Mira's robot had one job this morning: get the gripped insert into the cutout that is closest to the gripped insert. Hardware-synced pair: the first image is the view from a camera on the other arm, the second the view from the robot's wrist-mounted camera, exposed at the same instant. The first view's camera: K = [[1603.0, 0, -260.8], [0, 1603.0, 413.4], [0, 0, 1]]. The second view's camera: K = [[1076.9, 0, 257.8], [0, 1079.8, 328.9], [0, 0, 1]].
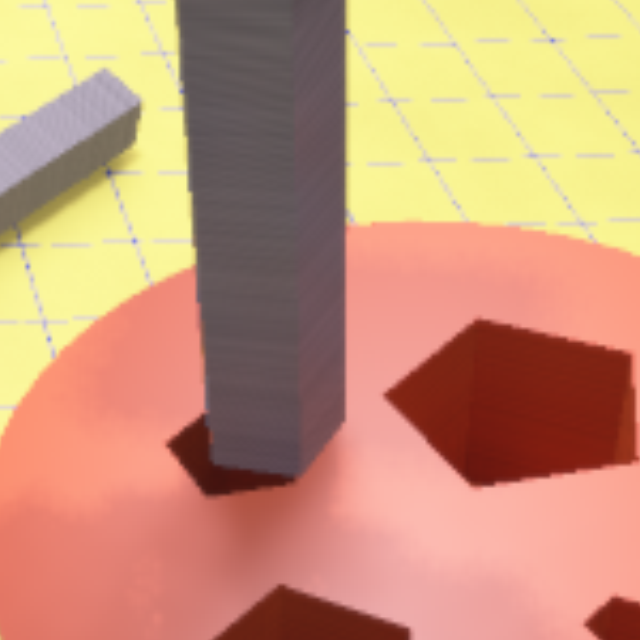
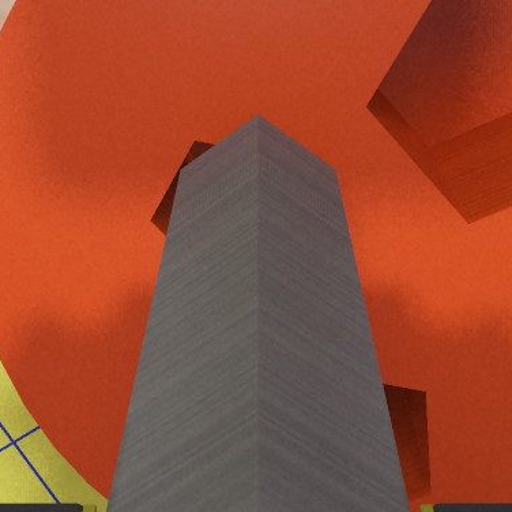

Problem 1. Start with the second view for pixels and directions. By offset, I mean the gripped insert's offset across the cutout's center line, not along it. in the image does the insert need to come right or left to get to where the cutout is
left
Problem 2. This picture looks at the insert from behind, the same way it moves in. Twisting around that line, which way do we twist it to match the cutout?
Counterclockwise.
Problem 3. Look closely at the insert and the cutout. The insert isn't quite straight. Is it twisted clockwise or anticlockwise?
clockwise
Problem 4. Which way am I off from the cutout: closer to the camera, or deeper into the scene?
Closer to the camera.
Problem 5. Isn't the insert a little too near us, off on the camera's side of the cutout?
Yes
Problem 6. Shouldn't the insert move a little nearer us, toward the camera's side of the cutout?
No
